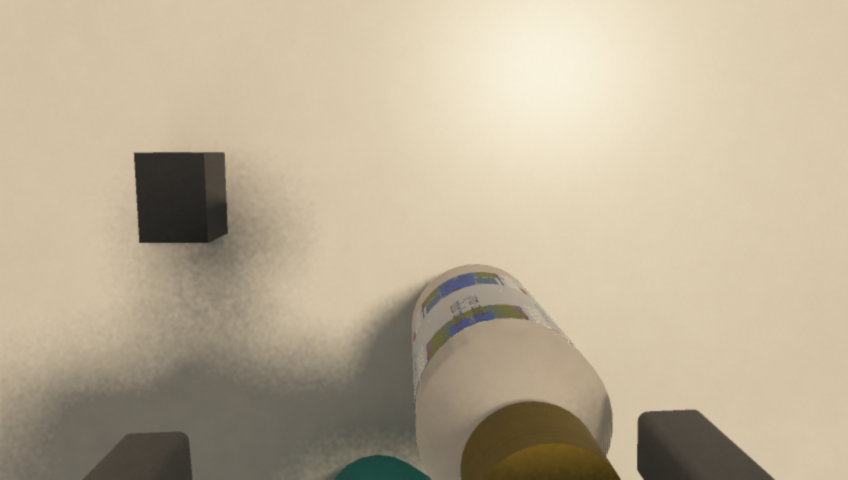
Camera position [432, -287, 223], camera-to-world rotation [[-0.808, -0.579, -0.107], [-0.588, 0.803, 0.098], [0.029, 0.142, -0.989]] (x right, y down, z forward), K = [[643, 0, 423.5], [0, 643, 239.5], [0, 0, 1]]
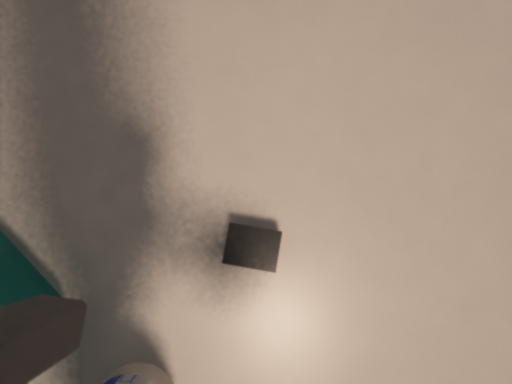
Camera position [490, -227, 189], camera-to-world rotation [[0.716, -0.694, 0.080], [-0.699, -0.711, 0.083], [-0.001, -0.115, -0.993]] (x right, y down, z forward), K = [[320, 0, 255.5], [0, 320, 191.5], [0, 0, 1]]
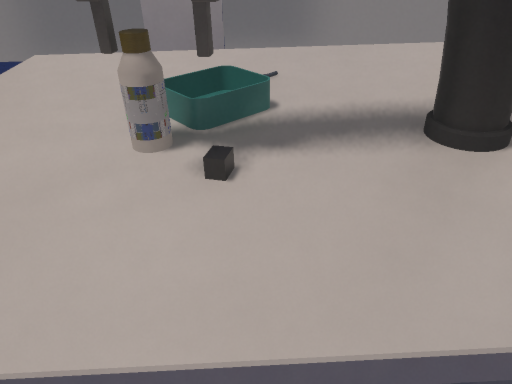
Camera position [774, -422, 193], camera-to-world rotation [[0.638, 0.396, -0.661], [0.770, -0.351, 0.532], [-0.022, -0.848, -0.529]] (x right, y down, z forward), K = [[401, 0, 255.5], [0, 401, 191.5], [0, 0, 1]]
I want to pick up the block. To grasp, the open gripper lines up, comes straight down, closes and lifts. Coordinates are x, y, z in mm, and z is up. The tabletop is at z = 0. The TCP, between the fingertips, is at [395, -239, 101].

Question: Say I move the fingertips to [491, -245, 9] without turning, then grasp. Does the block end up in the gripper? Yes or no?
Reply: Yes
